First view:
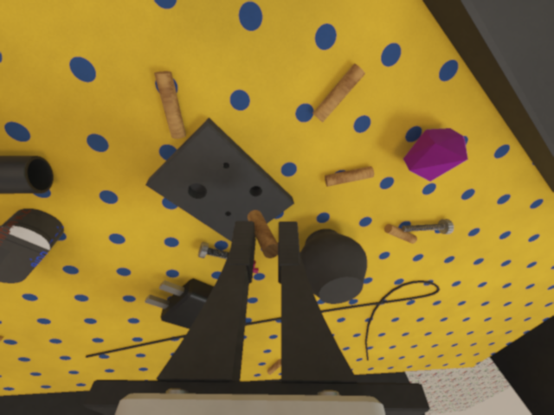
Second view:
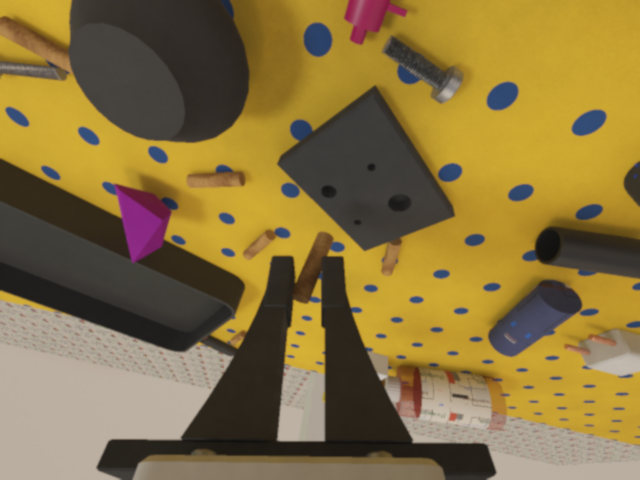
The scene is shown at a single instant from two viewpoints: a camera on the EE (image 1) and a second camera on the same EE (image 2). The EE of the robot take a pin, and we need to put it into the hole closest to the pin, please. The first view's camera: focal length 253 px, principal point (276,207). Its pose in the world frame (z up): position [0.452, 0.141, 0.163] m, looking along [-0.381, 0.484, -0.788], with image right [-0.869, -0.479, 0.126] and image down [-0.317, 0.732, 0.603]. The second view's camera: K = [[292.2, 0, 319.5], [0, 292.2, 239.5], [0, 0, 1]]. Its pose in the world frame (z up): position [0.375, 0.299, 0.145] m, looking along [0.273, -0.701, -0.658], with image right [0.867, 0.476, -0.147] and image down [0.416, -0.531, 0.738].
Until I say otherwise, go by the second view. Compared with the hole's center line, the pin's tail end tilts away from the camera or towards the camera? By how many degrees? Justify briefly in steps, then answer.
Leading end at (325,237)
20 mm back along its center line: (308,276)
If it were straight, that would be at (318,275)
The difference has a component of 4.7 px away from the camera
At about 1.46 px/mm, that's 4.7 / 1.46 = 3.2 mm
Its tail end leans asin(3.2 / 20) = 9° that way, so its leading end points towards the camera
So: Away, 9°
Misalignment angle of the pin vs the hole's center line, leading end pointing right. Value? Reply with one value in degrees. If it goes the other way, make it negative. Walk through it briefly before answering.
Leading end at (325,237)
20 mm back along its center line: (308,276)
If it were straight, that would be at (318,275)
The difference has a component of 9.2 px left
At about 2.58 px/mm, that's 9.2 / 2.58 = 3.6 mm
Its tail end leans asin(3.6 / 20) = 10° that way, so its leading end points right
So: 10
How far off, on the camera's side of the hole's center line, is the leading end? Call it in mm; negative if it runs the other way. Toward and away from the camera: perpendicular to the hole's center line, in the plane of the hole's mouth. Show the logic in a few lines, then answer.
The second view: leading end at (325,237), hole at (328,191)
The first view: leading end at (254,216), hole at (255,191)
Let g be the gap along the axis, d the offset away from the second view's camera, and s the offset to the right in the second view
s ≈ 2.4 mm
In the second view it looks 18.9 mm out along the axis: 0.63 g + 0.77 d - 0.01 s = 18.9
In the first view it looks 12.8 mm out along the axis: 0.55 g - 0.82 d - 0.13 s = 12.8
Solving: g = 27.2 mm, d = 2.3 mm
So: -2.3
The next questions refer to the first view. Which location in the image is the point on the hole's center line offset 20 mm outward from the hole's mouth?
(258,211)
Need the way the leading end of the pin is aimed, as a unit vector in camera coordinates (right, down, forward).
[-0.32, -0.46, 0.83]
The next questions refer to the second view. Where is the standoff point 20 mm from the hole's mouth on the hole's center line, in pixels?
(322,220)
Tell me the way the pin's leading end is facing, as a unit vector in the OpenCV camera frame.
[0.34, -0.79, 0.52]
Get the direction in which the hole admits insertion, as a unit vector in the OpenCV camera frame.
[0.15, -0.74, 0.66]
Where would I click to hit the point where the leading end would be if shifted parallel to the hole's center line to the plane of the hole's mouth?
(333,196)
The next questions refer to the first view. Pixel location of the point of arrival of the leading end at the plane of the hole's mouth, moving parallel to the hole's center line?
(252,188)
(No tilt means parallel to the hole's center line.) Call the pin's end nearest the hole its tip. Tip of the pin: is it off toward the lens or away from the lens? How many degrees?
Away from the lens, 8°
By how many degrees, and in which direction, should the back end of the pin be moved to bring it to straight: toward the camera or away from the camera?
8°, away from the camera
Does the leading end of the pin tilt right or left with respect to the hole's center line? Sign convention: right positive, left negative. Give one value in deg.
-12
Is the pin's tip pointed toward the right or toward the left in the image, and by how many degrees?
Toward the left, 12°
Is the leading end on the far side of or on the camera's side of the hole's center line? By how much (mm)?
Camera's side, 2.6 mm
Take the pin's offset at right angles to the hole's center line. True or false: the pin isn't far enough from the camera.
True
